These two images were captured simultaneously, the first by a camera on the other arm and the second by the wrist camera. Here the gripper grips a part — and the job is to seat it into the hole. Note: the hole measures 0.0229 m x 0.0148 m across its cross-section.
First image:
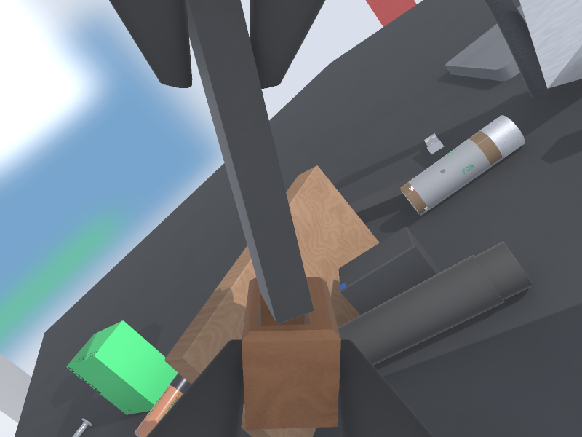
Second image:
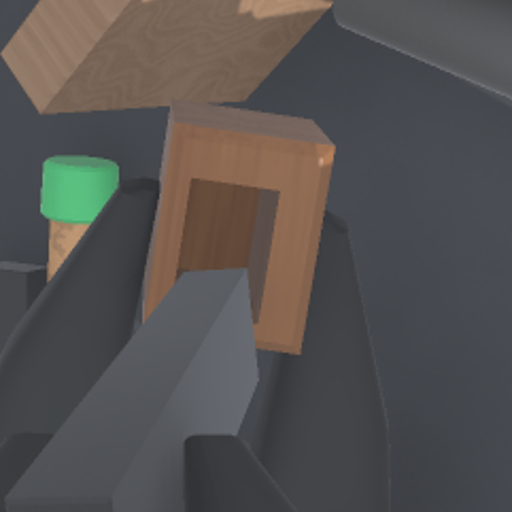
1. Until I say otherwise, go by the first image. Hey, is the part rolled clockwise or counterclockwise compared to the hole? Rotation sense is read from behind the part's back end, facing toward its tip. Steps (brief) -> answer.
Across its tip, its midline runs from (270, 308) to (301, 297)
Matched to the hole, that would run from (269, 306) to (302, 299)
So it's rolled about 15° counterclockwise
Final answer: counterclockwise
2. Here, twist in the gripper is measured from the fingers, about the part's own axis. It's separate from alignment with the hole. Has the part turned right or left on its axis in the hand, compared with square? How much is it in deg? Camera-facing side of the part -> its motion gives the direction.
right, 7°
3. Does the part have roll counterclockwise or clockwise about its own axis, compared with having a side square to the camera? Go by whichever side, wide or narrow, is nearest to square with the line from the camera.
counterclockwise
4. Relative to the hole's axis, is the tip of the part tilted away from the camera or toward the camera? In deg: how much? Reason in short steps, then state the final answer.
If it were straight, the part would be seen about 60° from end-on
It's seen about 60° from end-on
Its back end leans 60 - 60 = 0°
Final answer: 0°
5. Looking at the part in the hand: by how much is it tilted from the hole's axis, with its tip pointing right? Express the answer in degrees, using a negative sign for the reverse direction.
12
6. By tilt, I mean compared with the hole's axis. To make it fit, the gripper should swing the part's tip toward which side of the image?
Left
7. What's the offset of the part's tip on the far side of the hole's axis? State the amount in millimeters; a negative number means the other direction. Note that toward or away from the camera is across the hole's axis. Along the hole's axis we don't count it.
-10.4
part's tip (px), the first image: (286, 303)
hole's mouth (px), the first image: (283, 303)
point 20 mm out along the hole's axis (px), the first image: (282, 243)
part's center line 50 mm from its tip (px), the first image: (239, 124)
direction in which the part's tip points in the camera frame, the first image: [0.22, 0.92, 0.32]
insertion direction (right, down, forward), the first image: [0.01, 0.95, 0.32]
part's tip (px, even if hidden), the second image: (221, 324)
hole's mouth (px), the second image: (224, 251)
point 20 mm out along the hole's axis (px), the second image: (232, 285)
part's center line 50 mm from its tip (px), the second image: (156, 439)
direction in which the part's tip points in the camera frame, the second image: [0.21, -0.09, 0.97]
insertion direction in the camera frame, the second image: [0.00, -0.12, 0.99]
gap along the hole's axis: 6.3 mm
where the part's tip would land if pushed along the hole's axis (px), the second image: (219, 312)
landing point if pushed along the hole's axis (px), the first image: (286, 322)
